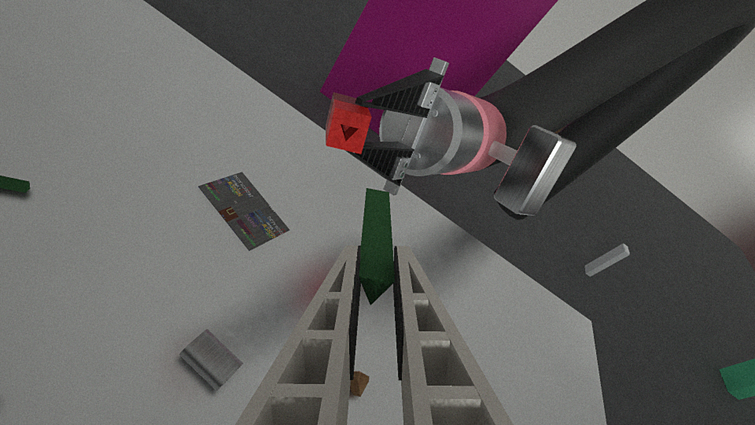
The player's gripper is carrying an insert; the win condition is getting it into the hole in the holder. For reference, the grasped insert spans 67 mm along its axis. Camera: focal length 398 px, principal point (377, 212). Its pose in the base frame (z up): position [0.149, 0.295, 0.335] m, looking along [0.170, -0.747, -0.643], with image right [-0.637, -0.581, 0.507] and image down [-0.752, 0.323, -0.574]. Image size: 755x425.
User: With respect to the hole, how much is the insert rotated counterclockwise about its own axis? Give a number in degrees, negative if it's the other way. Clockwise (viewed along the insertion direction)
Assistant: 5

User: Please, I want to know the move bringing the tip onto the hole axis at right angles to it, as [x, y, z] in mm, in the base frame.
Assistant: [7.4, 5.4, 1.1]

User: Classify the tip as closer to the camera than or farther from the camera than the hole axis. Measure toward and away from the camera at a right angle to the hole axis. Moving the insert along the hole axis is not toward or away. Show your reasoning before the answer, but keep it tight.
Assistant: Tip at (376, 196), hole at (348, 131)
Gap along the axis ≈ 68.0 mm
Pushed straight in, it lands at (362, 140)
Its miss has a component of 12.0 px farther from the camera
Scale that way ≈ 1.76 px/mm
Offset = 12.0 / 1.76 = 6.8 mm
Answer: Farther

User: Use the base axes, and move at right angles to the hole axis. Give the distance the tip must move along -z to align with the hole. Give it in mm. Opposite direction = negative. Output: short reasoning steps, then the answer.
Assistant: Move right ≈ -6.2 mm, along [-0.45, -0.65, 0.61]
Move farther from the camera ≈ -6.8 mm, along [-0.67, -0.21, -0.71]
z: -6.2 × 0.61 + -6.8 × -0.71 = 1.0 mm
Answer: -1.0

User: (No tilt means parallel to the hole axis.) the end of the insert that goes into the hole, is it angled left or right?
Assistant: right

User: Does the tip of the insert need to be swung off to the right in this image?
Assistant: No.

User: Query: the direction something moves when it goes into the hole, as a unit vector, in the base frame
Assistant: [0.59, -0.73, -0.34]

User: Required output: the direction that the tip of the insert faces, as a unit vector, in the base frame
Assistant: [0.44, -0.82, -0.37]

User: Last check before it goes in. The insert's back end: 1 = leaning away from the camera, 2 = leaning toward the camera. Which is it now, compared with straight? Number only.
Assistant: 2

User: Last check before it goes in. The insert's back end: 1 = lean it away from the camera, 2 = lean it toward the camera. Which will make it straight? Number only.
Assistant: 1

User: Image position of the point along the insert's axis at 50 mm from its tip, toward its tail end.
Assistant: (375, 255)

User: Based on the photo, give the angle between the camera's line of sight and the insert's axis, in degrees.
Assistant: 20 degrees

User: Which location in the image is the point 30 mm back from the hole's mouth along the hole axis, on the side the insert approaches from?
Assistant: (351, 150)

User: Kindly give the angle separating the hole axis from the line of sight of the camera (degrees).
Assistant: 18 degrees

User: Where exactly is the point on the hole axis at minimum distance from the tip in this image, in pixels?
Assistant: (358, 184)
